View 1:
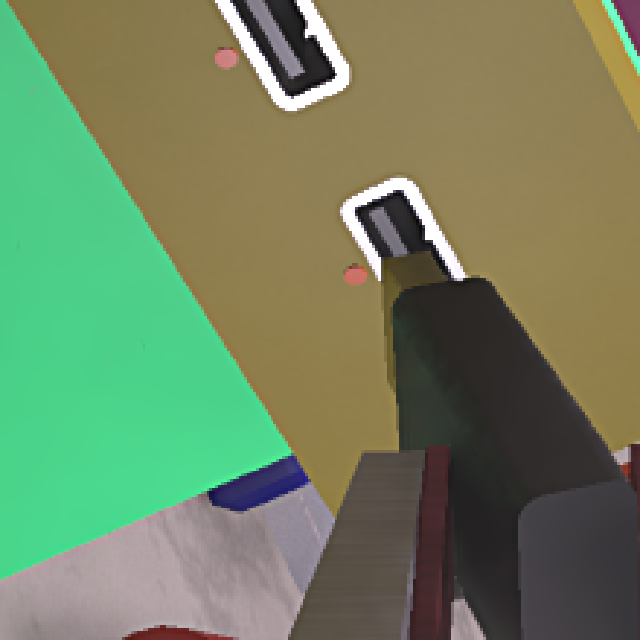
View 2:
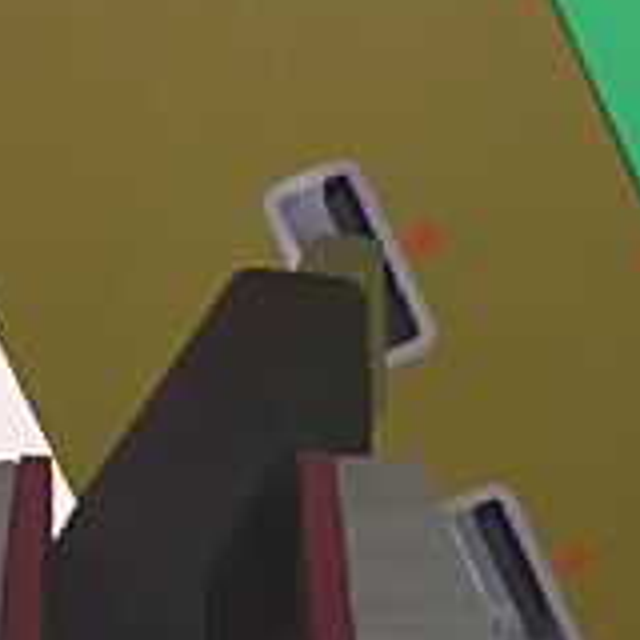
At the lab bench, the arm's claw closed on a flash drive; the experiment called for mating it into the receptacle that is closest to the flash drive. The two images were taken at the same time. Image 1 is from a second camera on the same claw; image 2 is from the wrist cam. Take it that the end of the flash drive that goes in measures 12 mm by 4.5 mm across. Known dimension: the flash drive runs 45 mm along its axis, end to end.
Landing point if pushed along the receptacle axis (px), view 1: [406, 251]
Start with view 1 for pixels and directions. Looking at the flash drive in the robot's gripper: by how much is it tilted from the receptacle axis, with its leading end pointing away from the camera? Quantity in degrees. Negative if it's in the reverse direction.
7
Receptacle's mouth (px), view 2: [349, 268]
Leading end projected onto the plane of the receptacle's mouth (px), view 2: [350, 267]
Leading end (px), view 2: [351, 320]
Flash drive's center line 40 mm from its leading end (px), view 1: [556, 561]
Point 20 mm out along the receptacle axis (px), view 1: [409, 377]
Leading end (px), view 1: [407, 316]
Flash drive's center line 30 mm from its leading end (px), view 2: [215, 555]
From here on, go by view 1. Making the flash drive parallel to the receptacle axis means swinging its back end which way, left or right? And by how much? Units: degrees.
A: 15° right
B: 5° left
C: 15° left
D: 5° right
C
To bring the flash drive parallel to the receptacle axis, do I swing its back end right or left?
Left
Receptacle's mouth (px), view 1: [407, 251]
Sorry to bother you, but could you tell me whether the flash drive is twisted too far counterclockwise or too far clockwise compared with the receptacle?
Clockwise
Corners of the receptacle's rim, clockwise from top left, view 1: [351, 208], [402, 186], [462, 292], [412, 314]
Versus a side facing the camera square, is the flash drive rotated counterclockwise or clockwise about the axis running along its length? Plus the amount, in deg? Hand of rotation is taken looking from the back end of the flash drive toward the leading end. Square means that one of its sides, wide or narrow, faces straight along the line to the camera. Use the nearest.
Clockwise, 25°
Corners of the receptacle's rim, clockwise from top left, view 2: [275, 201], [346, 170], [423, 336], [353, 365]
